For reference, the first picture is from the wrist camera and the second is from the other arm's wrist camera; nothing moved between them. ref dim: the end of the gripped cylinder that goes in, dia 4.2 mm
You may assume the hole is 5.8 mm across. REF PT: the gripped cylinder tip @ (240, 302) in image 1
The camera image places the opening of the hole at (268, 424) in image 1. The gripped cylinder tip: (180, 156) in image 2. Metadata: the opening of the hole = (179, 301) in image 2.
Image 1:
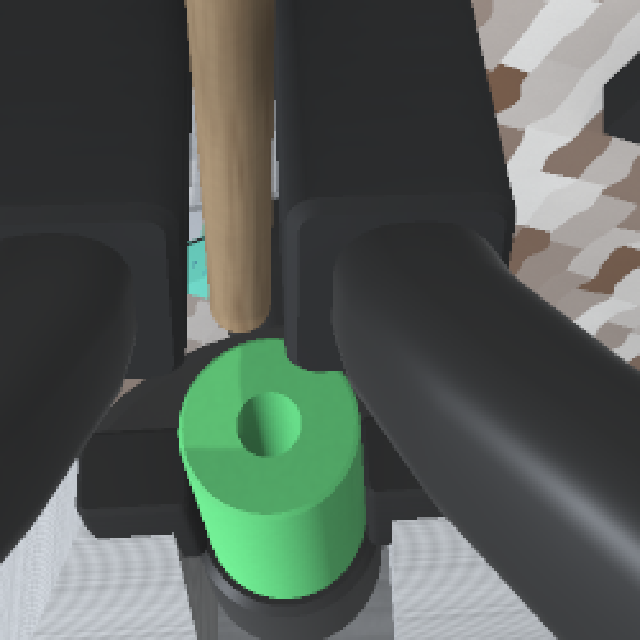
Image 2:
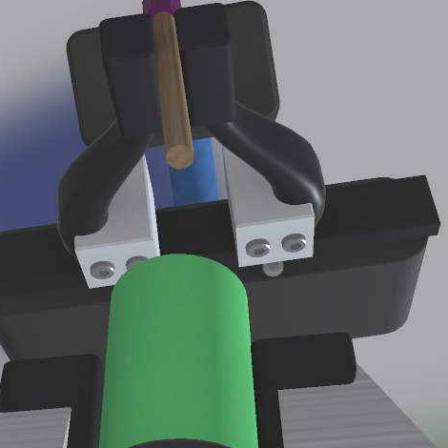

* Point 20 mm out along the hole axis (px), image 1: (250, 333)
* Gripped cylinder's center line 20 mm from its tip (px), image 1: (236, 178)
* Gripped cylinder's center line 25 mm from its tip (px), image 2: (170, 78)
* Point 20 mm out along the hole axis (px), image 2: (179, 195)
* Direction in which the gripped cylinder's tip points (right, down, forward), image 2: [0.08, 0.64, -0.77]
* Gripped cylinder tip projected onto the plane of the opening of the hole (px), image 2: (180, 322)
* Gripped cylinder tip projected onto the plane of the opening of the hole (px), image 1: (273, 464)
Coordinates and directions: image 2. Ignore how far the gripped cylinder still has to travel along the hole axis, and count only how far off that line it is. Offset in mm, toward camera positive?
-4 mm
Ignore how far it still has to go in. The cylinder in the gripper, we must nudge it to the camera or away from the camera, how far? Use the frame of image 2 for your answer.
To the camera, 4 mm.
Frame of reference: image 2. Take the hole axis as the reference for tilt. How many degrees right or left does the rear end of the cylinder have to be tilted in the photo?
3.7° right.
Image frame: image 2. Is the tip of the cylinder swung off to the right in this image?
Yes.
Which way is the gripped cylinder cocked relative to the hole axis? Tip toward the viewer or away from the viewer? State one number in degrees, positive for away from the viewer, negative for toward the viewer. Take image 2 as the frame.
-4.1
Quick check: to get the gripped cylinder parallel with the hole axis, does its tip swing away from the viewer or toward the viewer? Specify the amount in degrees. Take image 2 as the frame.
4.1° away
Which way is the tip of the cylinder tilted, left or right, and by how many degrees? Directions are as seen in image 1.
Left, 3.5 degrees
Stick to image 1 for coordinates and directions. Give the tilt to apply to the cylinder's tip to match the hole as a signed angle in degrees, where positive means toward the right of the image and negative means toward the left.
+3.5°
